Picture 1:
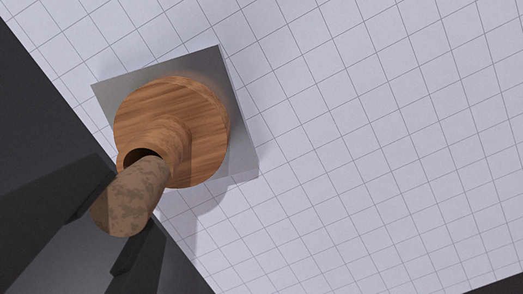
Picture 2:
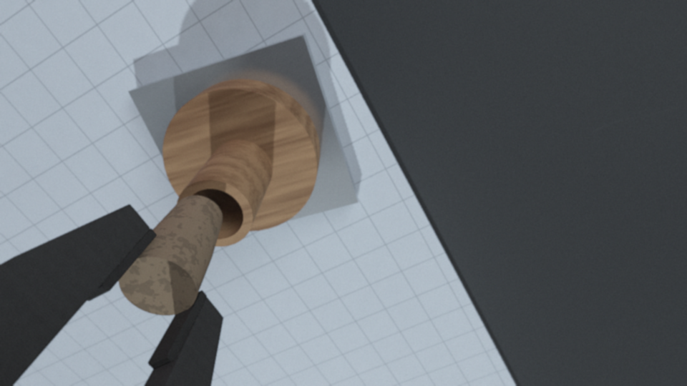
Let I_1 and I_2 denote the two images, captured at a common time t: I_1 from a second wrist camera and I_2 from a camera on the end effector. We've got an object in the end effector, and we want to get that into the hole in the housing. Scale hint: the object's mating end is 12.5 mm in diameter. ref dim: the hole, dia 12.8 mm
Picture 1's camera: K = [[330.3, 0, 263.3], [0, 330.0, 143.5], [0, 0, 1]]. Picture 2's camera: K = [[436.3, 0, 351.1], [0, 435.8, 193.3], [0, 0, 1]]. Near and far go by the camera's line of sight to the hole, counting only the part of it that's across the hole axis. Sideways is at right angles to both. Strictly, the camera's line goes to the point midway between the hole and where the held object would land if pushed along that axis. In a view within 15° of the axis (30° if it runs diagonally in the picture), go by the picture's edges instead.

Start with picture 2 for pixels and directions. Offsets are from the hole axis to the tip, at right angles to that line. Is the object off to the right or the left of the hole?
It's off to the left.
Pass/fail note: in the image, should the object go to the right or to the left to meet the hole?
To the right
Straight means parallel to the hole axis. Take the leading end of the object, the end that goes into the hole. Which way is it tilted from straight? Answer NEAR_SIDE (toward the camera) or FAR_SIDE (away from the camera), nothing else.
NEAR_SIDE
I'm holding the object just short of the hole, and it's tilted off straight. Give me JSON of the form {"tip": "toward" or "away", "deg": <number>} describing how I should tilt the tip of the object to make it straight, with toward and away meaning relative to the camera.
{"tip": "away", "deg": 3}
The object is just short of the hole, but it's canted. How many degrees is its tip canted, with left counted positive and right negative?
+2°
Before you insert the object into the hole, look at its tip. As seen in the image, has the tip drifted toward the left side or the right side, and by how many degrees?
The left side, 2 degrees
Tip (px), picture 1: x=152, y=171
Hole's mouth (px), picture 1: x=144, y=167
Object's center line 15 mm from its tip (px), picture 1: x=132, y=195
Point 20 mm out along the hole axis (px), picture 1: x=116, y=203
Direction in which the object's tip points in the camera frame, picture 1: [0.02, -0.31, 0.95]
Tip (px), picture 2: x=199, y=215
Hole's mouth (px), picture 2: x=214, y=214
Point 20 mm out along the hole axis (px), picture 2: x=183, y=267
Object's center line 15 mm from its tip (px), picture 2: x=174, y=257
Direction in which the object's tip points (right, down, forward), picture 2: [0.00, -0.49, 0.87]
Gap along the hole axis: 1.6 mm
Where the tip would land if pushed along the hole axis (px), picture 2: x=201, y=212
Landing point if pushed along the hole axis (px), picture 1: x=154, y=169
